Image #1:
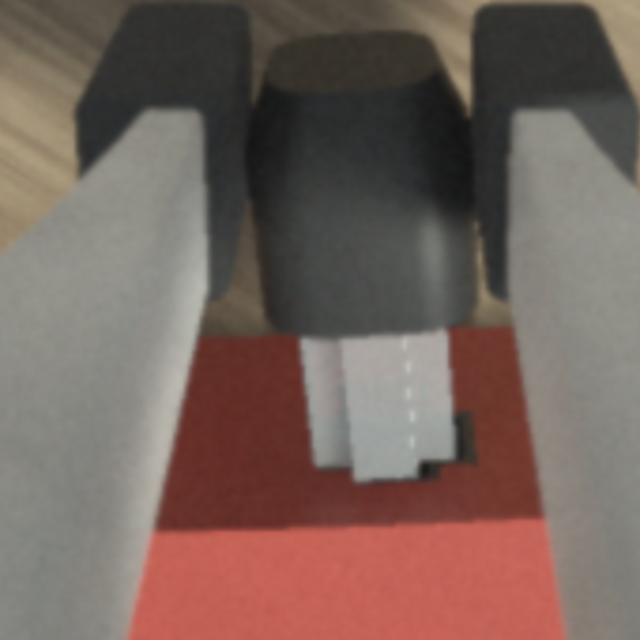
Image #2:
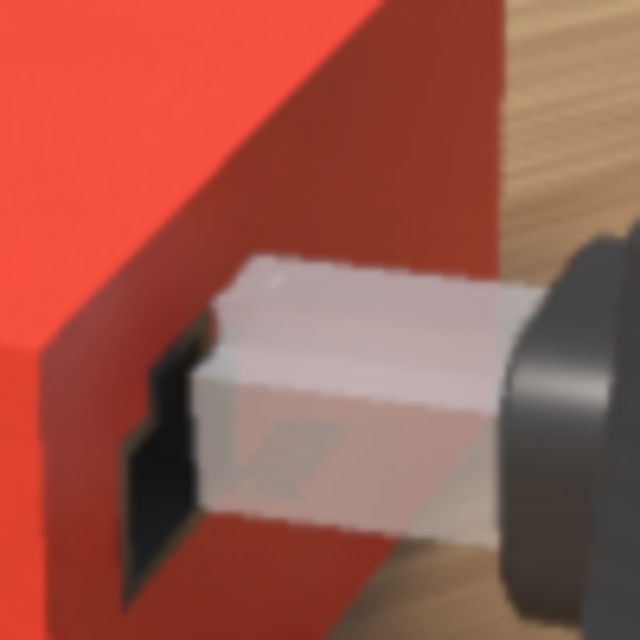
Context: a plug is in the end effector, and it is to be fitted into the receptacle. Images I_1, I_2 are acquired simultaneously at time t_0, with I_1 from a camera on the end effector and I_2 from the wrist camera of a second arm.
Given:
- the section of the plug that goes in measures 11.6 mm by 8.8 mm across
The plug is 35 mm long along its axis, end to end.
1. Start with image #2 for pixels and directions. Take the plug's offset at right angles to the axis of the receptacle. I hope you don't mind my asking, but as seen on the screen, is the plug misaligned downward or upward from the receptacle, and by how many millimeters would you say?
Upward, 3.9 mm
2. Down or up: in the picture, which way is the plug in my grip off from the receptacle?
up
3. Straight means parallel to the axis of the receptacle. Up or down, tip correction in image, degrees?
Up 4°
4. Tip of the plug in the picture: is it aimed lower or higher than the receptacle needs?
lower
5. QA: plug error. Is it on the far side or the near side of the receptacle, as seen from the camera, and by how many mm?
Near side, 1.2 mm
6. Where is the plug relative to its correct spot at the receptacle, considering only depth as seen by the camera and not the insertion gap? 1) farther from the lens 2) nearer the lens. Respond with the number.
2
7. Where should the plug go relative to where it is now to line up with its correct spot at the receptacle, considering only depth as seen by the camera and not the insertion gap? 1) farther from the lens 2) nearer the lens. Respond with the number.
1
